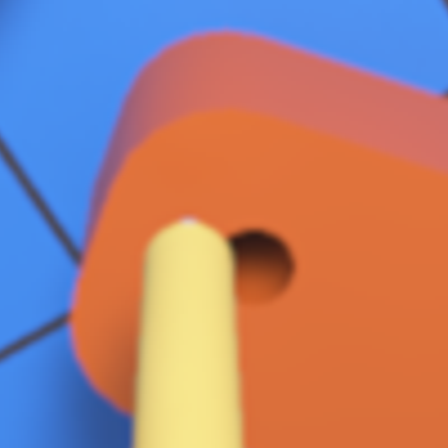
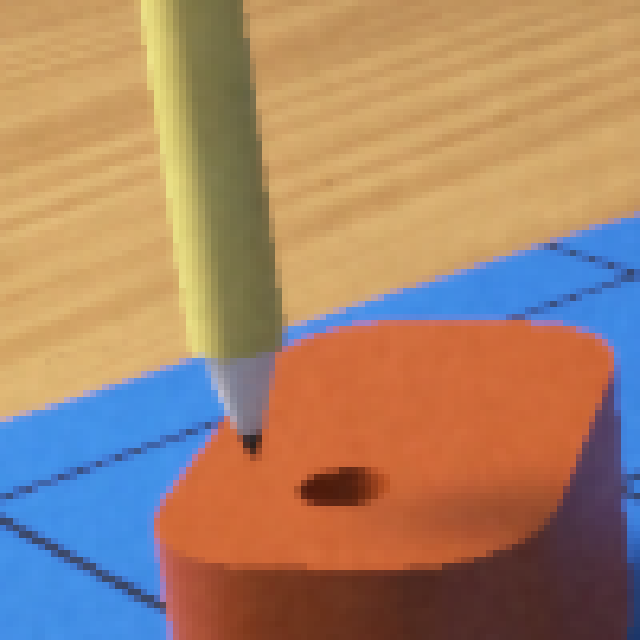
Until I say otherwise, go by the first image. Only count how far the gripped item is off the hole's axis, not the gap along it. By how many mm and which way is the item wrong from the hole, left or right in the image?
6 mm left
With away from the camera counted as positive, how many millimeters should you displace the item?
7 mm
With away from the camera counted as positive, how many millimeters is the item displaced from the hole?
-7 mm
